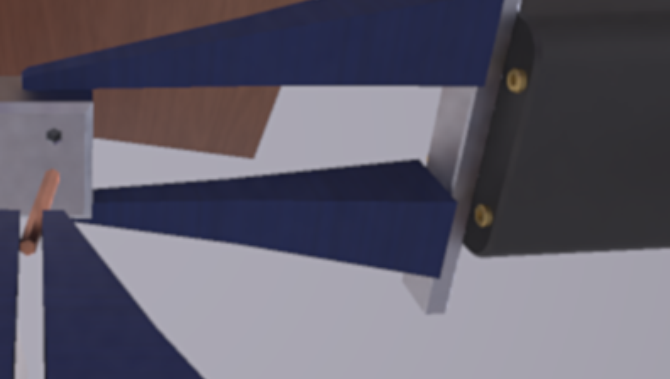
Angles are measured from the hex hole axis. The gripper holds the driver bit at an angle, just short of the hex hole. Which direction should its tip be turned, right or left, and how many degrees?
Left, 6 degrees
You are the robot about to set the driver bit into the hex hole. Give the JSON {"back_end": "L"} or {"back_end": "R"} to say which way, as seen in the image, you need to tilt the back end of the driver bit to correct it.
{"back_end": "R"}
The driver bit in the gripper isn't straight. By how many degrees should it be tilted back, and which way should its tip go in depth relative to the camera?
10°, tip toward the camera
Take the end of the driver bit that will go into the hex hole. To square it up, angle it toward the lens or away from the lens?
Toward the lens
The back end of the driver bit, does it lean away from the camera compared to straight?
No
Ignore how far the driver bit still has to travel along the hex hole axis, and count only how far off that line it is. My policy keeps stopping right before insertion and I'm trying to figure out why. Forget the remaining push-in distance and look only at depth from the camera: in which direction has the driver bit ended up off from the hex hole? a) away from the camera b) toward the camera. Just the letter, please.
b
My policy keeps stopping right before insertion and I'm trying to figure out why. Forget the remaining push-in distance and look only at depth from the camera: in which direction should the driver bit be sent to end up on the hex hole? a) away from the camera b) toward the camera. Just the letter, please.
a
